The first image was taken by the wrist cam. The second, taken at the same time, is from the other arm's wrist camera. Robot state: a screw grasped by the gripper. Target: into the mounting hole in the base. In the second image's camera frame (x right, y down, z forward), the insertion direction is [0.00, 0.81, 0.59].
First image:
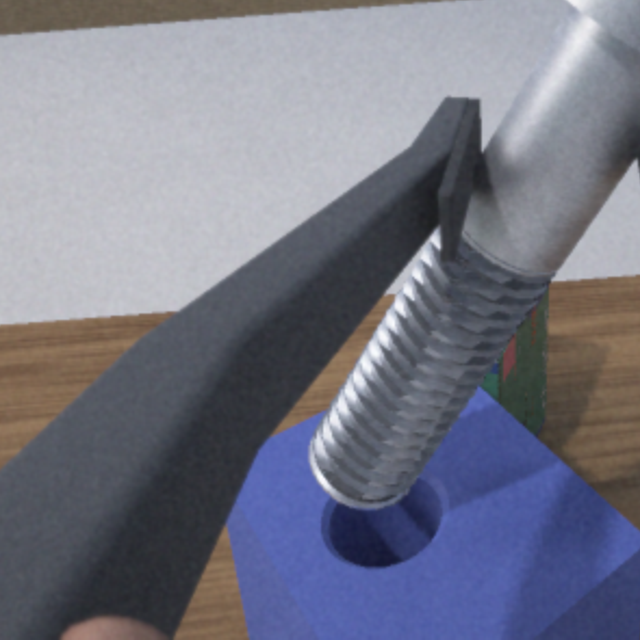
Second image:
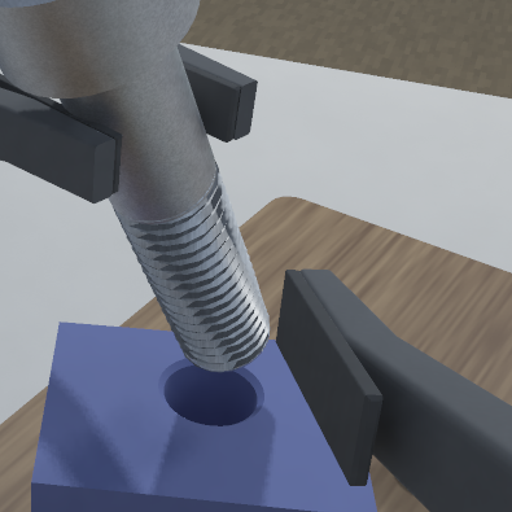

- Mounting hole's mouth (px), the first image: [385, 512]
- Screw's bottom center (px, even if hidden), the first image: [360, 462]
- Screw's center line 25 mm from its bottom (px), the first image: [423, 364]
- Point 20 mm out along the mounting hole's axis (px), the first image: [378, 429]
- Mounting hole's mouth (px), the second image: [211, 389]
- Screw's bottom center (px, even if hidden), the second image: [225, 334]
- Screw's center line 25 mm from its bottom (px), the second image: [199, 270]
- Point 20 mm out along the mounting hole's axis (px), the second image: [221, 317]
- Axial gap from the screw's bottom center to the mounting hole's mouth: 0.013 m
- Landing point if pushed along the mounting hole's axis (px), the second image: [217, 380]
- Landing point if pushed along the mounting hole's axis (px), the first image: [365, 516]
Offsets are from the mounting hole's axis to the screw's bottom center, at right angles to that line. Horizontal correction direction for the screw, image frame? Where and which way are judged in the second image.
left
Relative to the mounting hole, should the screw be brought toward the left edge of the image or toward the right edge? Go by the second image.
It should be brought toward the left edge.
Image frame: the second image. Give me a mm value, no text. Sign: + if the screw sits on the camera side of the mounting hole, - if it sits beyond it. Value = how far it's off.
-3
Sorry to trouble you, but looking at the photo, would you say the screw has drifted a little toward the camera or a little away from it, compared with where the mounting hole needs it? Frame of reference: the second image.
away
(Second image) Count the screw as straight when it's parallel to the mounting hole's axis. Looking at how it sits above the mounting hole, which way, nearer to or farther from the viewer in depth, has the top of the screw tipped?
Toward the viewer
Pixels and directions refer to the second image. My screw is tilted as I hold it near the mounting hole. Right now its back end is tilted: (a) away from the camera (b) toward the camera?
b
